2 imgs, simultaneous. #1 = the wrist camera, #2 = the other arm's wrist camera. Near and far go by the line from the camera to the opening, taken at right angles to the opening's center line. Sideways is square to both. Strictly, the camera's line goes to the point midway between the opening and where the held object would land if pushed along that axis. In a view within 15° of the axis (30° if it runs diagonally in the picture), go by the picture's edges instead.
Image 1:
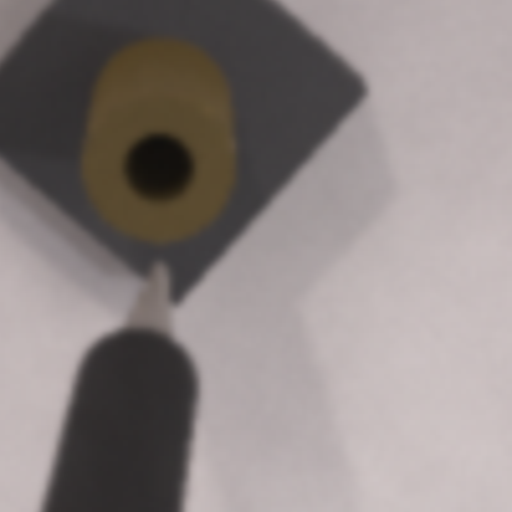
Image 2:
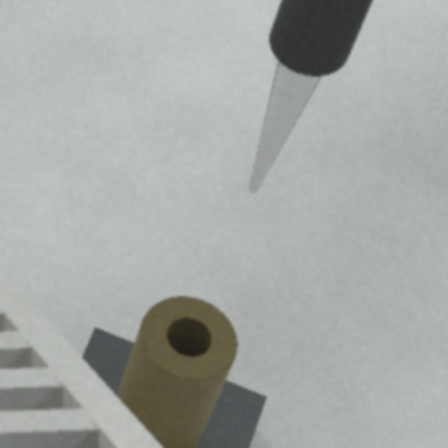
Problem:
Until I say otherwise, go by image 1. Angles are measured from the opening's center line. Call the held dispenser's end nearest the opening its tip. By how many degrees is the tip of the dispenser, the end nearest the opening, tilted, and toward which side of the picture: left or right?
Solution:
2° to the right

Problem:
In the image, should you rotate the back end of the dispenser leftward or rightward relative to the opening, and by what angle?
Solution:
Rightward, 2°

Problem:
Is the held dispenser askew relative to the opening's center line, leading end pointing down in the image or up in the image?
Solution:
Up

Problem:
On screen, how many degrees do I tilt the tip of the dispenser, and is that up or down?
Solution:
3°, down

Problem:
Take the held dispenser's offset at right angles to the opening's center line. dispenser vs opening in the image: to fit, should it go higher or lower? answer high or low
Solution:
high
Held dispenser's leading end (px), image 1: (159, 269)
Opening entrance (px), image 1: (159, 168)
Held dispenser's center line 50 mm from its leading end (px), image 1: (123, 456)
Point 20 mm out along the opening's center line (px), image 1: (157, 209)
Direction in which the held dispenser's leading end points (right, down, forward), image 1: [0.04, -0.33, 0.94]
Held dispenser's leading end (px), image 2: (253, 189)
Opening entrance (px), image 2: (189, 337)
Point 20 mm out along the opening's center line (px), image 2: (215, 270)
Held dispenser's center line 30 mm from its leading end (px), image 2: (302, 61)
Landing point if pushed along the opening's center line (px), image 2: (193, 340)
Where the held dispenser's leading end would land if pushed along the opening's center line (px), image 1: (163, 175)

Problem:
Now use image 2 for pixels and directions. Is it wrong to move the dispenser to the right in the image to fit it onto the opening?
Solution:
Yes

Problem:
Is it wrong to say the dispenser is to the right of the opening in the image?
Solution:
No

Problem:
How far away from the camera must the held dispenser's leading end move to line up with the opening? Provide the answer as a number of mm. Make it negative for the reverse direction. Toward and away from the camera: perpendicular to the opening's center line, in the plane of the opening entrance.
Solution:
0.3
